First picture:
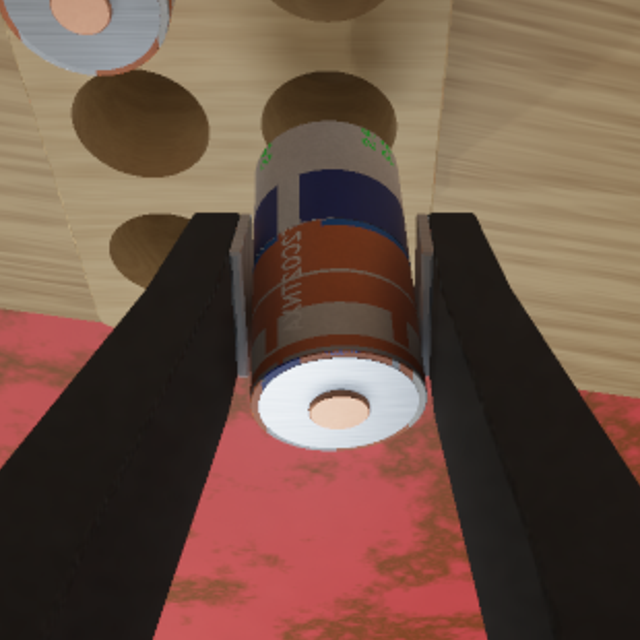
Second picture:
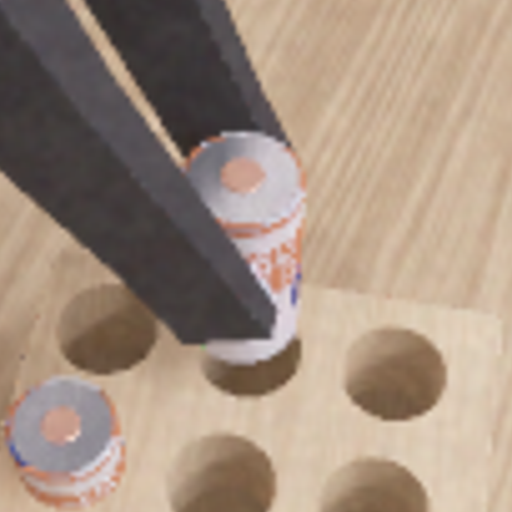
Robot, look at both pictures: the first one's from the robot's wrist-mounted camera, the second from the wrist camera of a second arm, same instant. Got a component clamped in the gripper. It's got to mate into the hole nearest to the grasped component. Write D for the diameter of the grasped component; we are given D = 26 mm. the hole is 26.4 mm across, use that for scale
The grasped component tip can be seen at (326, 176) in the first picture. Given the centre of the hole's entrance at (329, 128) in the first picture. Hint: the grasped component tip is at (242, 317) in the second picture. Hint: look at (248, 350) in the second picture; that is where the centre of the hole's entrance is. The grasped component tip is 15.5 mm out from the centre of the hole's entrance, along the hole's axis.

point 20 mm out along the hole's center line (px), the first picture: (326, 198)
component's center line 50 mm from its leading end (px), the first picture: (339, 406)
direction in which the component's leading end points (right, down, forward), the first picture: [-0.06, -0.76, 0.65]
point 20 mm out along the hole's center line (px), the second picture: (247, 307)
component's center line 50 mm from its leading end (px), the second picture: (242, 178)
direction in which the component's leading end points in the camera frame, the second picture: [0.00, 0.54, 0.84]
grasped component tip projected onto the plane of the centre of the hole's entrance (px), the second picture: (243, 349)
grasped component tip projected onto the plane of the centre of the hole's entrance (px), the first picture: (328, 123)
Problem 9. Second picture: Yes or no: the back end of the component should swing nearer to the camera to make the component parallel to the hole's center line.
yes
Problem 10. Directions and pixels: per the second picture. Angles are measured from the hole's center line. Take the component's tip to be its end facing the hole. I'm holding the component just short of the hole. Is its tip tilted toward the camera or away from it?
Toward the camera.
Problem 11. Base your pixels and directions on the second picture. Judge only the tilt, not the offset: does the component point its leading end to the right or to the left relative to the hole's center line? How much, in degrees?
left, 1°
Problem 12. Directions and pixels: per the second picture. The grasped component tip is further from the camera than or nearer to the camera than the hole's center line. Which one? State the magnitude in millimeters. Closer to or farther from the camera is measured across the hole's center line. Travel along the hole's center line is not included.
further, 0.2 mm
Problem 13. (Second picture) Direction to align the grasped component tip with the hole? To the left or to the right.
right
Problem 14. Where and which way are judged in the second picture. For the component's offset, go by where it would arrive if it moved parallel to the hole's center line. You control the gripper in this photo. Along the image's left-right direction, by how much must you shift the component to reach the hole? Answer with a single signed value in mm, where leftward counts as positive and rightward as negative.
-1.2 mm
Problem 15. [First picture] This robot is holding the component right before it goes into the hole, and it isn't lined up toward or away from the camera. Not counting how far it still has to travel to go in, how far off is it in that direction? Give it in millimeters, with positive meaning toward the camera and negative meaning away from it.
+1.3 mm
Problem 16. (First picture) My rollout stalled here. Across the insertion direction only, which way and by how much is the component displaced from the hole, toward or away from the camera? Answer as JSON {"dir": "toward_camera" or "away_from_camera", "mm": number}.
{"dir": "toward_camera", "mm": 1.3}
